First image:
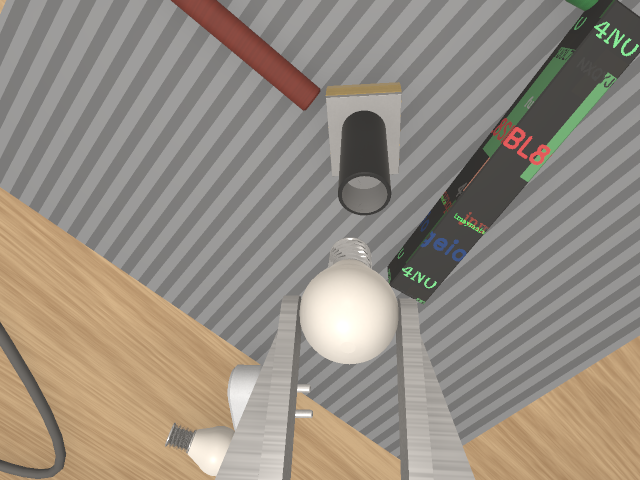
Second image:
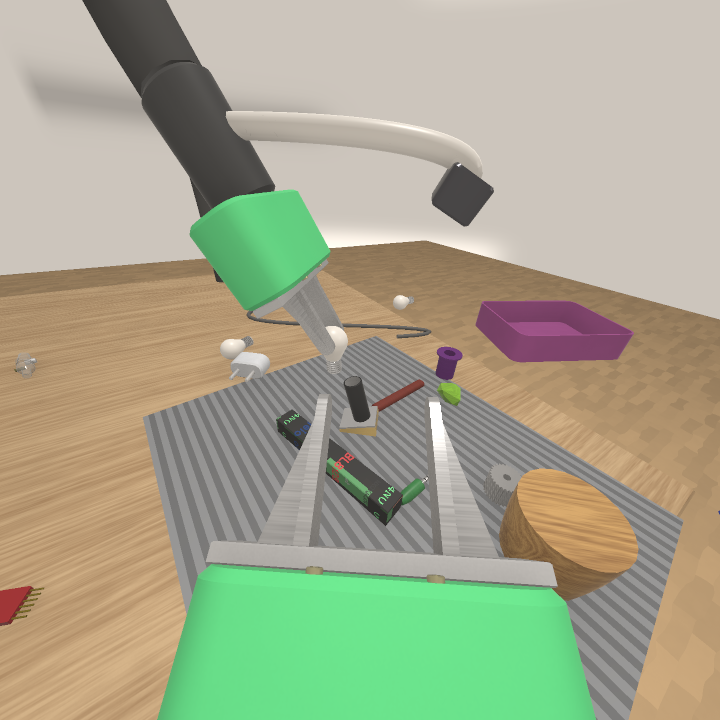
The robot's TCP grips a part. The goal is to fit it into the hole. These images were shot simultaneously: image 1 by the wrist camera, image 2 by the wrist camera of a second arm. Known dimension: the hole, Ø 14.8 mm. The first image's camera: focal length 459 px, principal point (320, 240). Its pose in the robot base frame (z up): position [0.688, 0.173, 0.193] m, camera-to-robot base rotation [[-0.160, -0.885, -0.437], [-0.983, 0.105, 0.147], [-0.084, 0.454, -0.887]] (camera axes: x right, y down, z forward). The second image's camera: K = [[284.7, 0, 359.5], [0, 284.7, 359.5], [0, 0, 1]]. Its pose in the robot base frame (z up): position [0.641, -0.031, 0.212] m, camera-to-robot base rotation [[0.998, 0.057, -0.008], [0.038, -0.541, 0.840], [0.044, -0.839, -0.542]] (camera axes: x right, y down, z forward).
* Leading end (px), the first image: (350, 254)
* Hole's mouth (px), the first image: (364, 195)
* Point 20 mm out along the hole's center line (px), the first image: (364, 235)
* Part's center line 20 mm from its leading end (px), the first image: (349, 290)
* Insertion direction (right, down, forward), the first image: [0.07, -0.66, 0.75]
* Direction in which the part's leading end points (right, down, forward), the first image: [0.07, -0.50, 0.86]
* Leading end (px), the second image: (334, 370)
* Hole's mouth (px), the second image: (352, 381)
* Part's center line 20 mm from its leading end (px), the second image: (333, 351)
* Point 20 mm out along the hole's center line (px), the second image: (347, 363)
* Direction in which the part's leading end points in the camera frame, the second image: [0.01, 0.84, 0.54]
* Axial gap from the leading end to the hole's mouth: 11.1 mm
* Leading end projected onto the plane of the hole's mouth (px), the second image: (337, 379)
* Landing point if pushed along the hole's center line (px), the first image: (350, 232)

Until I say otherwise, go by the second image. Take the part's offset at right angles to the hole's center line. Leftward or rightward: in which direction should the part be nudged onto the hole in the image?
Rightward

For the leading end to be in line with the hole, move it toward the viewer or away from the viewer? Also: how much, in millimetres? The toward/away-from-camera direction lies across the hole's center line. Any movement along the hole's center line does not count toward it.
10.1 mm toward

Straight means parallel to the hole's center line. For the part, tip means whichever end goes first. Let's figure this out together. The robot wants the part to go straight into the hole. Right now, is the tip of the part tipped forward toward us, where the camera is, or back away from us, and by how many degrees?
Back away from us, 4 degrees.

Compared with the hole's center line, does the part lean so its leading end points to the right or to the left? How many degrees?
10° left

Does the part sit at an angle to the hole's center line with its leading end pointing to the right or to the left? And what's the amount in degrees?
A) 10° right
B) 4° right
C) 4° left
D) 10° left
D

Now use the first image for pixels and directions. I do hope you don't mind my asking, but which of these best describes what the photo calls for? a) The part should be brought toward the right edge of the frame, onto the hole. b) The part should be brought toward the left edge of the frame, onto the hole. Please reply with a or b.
a

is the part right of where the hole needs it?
no
